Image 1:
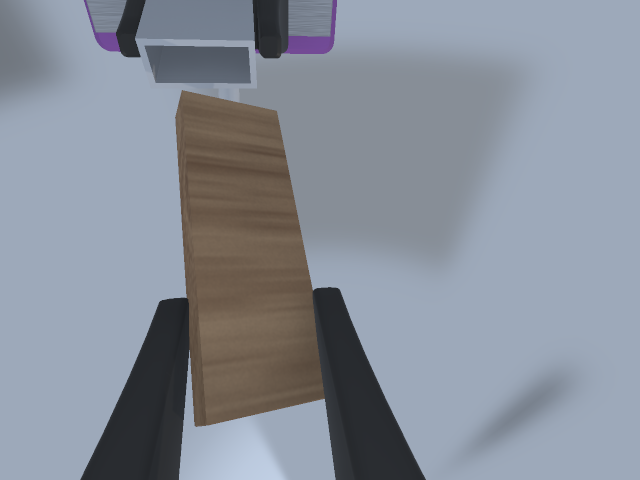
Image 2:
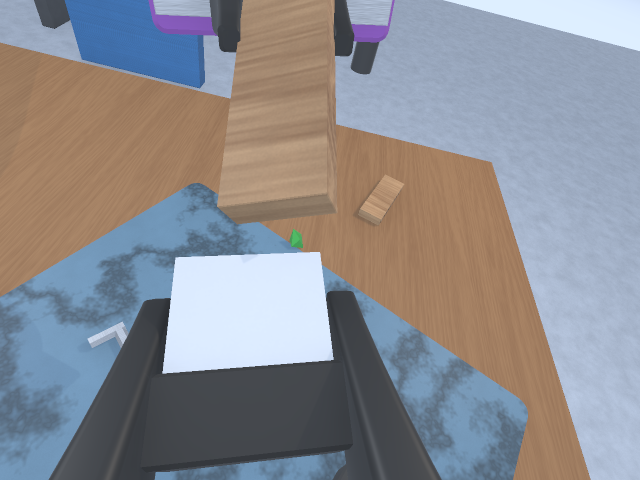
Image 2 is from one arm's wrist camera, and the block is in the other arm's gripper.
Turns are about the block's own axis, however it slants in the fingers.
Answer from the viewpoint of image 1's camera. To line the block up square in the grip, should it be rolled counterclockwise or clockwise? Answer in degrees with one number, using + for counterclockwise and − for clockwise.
22
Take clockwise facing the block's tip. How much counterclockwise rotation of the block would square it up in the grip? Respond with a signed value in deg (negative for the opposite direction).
-22
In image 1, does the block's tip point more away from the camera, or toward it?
away
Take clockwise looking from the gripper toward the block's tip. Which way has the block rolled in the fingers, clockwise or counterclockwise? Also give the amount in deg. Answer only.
clockwise, 22°
